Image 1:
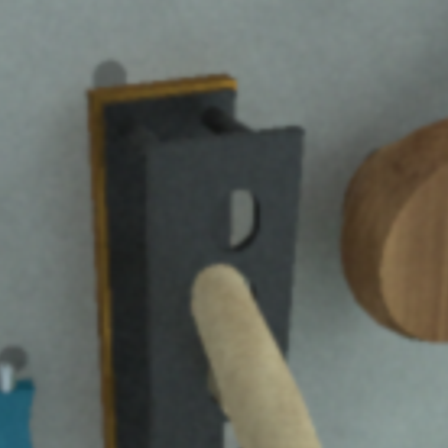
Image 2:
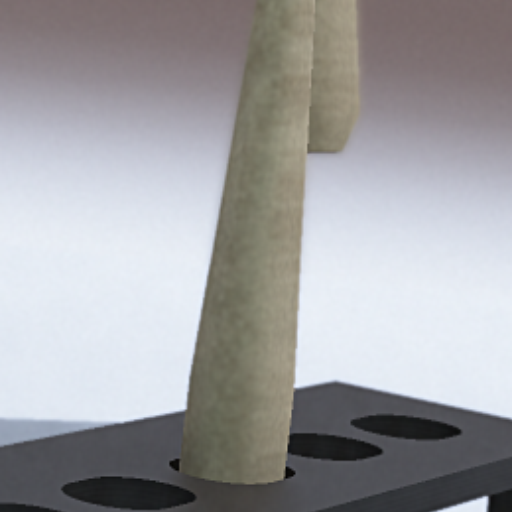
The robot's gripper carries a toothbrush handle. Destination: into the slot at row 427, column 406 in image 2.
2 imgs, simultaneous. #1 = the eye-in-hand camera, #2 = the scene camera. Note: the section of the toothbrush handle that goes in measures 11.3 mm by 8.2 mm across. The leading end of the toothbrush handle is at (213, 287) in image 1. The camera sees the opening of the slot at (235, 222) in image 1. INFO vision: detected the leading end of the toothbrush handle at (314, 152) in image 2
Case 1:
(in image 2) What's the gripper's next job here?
Swing the toothbrush handle's tail end 9° right and 7° closer to the camera, pivoting on its leading end. Roll it 4° counterclockwise, as seen from its tail end. Move the toothbrush handle 12.6 mm right and 6.1 mm closer to the camera. Then push it straight in.
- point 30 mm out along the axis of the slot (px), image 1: (301, 283)
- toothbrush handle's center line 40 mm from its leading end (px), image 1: (263, 404)
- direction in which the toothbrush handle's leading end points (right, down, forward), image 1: [0.00, -0.47, 0.88]
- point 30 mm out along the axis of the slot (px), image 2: (440, 137)
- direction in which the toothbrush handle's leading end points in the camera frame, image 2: [0.02, 1.00, -0.09]
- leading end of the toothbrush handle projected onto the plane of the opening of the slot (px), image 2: (286, 400)
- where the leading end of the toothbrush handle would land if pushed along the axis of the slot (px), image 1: (166, 232)
